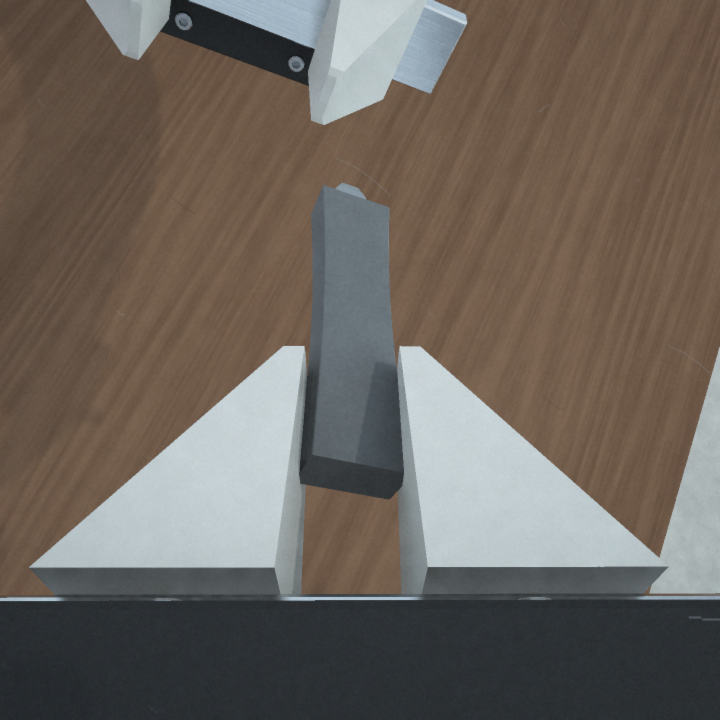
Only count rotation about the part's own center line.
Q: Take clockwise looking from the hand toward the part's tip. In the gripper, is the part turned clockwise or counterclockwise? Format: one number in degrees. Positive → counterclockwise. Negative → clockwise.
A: -21
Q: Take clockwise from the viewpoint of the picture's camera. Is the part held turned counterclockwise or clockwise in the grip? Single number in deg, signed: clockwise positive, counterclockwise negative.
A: 21
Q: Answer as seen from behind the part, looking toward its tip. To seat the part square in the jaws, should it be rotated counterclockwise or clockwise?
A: counterclockwise
